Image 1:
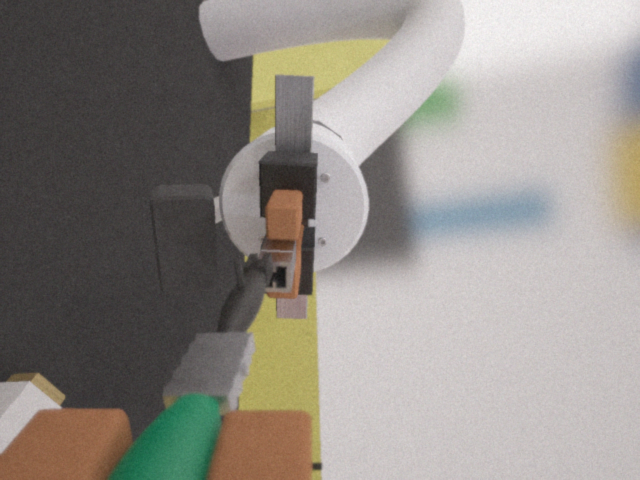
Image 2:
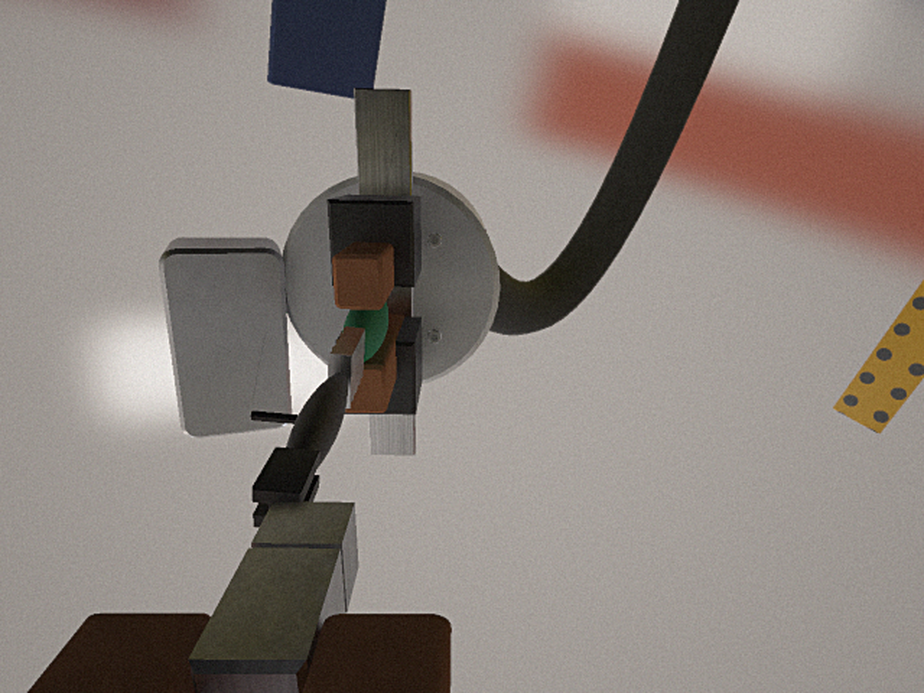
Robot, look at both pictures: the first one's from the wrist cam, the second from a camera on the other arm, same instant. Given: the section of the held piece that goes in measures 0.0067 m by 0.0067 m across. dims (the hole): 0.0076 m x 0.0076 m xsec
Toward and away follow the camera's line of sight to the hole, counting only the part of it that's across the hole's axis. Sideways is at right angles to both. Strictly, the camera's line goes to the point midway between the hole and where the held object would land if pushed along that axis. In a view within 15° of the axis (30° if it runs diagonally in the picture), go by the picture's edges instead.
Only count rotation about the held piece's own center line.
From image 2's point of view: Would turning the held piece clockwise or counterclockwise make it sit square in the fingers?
counterclockwise
